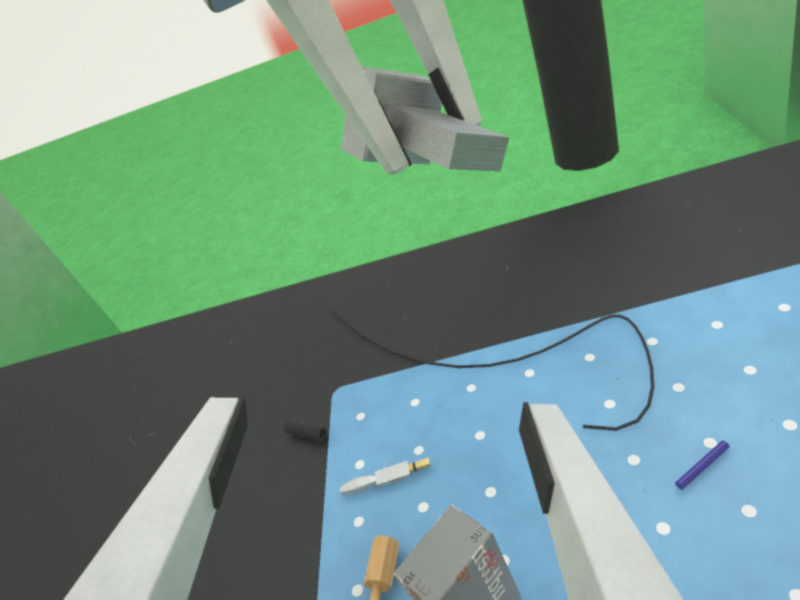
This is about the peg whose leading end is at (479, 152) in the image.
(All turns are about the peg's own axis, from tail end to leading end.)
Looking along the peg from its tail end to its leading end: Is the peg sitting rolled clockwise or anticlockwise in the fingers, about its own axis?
anticlockwise
